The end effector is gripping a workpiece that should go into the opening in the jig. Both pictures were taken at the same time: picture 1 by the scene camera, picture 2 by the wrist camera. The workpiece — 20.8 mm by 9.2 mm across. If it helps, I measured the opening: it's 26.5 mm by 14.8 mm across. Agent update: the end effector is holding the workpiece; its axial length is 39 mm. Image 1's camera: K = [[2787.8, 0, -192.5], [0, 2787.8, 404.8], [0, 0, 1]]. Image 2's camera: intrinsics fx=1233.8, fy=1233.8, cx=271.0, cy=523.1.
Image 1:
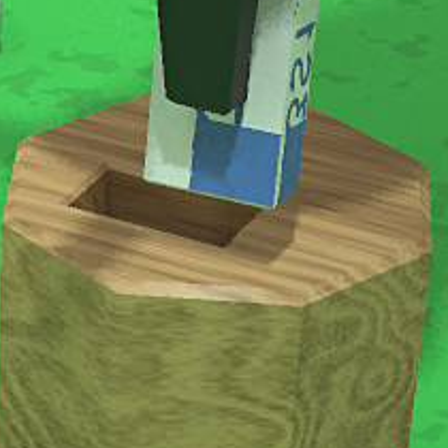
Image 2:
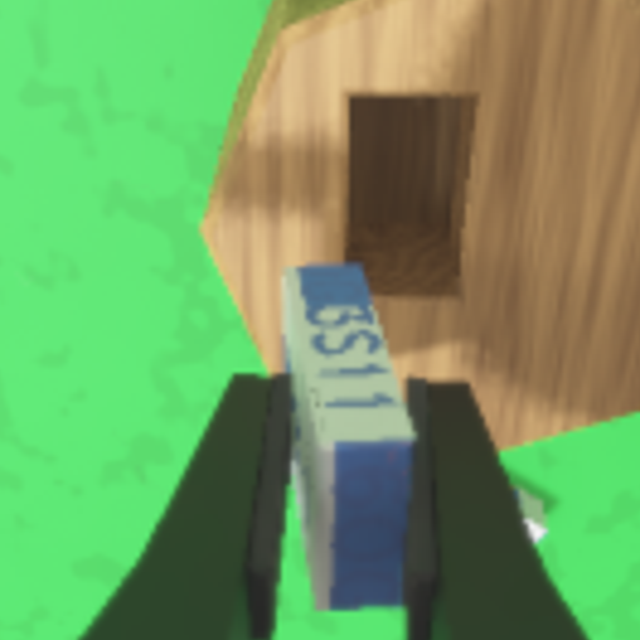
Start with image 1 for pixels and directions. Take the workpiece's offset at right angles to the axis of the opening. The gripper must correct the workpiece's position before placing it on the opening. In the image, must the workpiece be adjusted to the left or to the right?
To the left
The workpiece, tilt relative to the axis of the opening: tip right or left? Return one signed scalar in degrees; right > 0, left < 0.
-1
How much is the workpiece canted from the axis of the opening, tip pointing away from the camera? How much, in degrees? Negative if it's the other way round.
-9
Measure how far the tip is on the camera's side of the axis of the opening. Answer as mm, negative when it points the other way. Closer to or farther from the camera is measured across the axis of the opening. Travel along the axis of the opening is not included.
+14
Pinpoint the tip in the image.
(220, 188)
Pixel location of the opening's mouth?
(164, 203)
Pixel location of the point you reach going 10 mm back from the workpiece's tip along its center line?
(226, 124)
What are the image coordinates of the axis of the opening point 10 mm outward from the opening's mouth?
(167, 146)
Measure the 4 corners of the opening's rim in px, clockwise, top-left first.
(66, 202), (108, 164), (262, 204), (222, 244)
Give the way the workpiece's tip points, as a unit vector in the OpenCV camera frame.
[-0.03, 0.91, 0.41]
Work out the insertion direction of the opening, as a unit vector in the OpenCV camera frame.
[0.01, 0.84, 0.54]
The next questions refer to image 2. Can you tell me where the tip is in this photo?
(319, 340)
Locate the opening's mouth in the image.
(406, 204)
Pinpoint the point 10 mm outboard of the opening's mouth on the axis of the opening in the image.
(407, 240)
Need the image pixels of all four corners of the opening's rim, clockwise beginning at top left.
(349, 96), (477, 98), (457, 302), (342, 298)
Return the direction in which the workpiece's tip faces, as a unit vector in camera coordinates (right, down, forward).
[-0.08, -0.60, 0.80]
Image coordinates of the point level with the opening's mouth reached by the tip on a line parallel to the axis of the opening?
(322, 298)
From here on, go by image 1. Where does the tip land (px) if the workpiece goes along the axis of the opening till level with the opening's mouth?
(215, 252)
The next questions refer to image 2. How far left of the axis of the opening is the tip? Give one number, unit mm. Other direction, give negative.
+10
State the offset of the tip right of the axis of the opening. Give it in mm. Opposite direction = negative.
-10
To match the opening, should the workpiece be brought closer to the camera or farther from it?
Closer
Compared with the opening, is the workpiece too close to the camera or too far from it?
Too far
